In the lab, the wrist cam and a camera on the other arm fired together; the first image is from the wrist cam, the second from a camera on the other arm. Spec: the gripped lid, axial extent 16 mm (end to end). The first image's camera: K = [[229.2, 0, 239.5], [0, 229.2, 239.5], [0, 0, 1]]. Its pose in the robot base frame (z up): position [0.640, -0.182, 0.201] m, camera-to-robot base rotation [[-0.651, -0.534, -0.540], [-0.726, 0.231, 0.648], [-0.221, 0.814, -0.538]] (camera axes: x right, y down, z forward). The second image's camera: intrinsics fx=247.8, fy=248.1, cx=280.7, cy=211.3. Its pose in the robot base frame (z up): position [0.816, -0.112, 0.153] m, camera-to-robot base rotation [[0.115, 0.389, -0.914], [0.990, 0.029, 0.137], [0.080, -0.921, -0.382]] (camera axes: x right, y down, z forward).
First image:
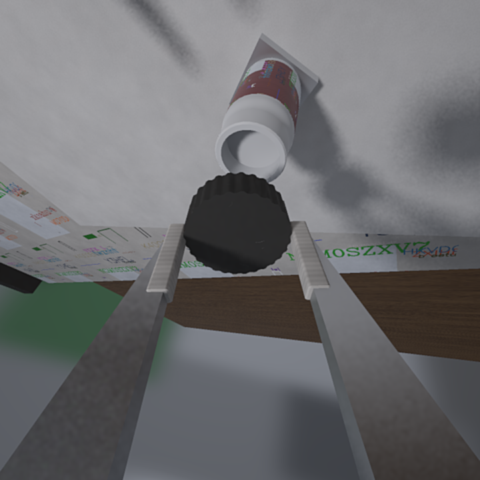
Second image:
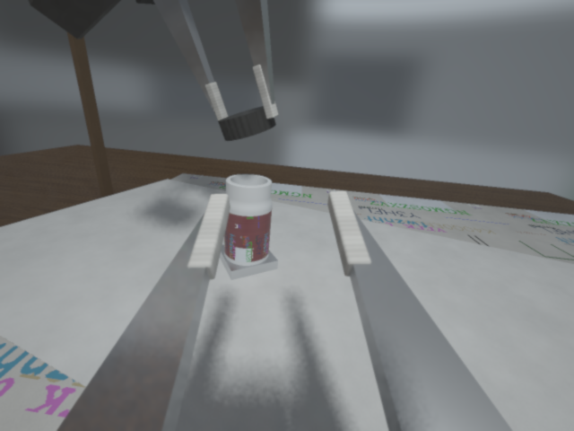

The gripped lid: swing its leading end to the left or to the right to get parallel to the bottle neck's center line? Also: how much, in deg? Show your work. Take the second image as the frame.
Leading end at [250, 132]
10 mm back along its center line: [246, 120]
If it were straight, that would be at [250, 120]
The difference has a component of 4.0 px to the left
At about 1.17 px/mm, that's 4.0 / 1.17 = 3.4 mm
Its tail end leans asin(3.4 / 10) = 20° that way, so its leading end points to the right
=> left, 20 deg
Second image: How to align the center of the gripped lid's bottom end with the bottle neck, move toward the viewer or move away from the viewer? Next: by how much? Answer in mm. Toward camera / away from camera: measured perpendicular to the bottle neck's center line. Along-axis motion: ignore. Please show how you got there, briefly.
The second image: leading end at [250, 132], bottle neck at [249, 179]
The first image: leading end at [237, 217], bottle neck at [249, 158]
Let g be the gap along the axis, d the offset away from the second image's camera, and s the offset to the right in the second image
s ≈ -0.2 mm
In the second image it looks 41.7 mm out along the axis: 0.96 g + 0.27 d = 41.7
In the first image it looks 3.1 mm across the axis (right is positive): 0.81 d - 0.58 s = 3.1
Solving: g = 42.4 mm, d = 3.7 mm
=> toward, 3.7 mm
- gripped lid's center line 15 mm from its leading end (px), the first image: [237, 237]
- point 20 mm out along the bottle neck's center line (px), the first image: [242, 181]
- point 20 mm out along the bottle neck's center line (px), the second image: [249, 158]
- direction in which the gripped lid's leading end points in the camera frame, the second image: [0.26, 0.86, 0.45]
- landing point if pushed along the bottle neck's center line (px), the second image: [249, 178]
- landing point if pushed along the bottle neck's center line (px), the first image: [253, 162]
